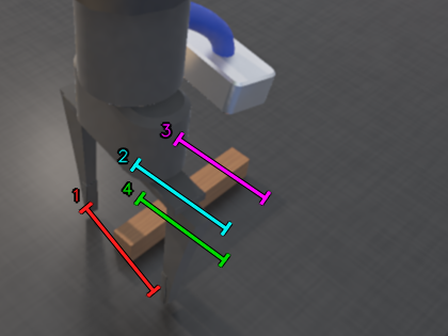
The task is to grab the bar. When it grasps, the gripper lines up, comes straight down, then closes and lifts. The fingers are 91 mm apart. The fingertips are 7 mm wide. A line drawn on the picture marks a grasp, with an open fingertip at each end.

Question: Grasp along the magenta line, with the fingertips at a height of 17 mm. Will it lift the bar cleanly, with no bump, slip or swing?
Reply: Yes
